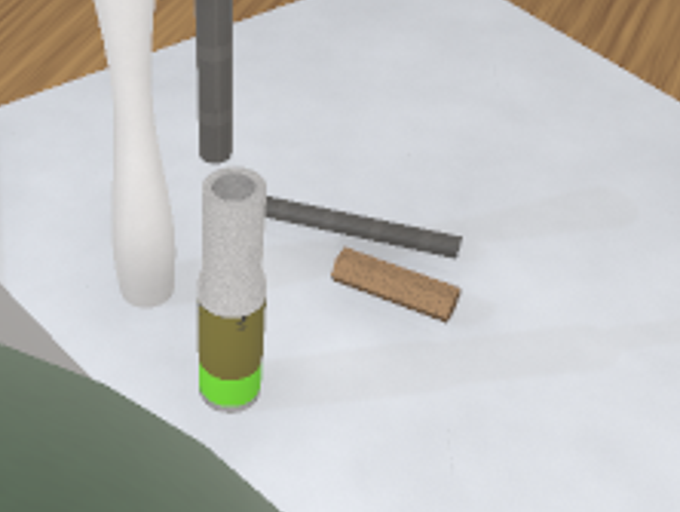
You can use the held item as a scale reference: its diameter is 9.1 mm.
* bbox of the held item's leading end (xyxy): [199, 143, 232, 163]
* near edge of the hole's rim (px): x=233, y=201
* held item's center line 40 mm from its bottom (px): x=213, y=22
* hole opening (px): x=233, y=187
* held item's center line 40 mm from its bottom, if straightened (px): x=215, y=22
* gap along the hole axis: 11 mm
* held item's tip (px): x=215, y=153
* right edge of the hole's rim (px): x=256, y=186
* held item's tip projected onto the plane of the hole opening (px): x=215, y=185
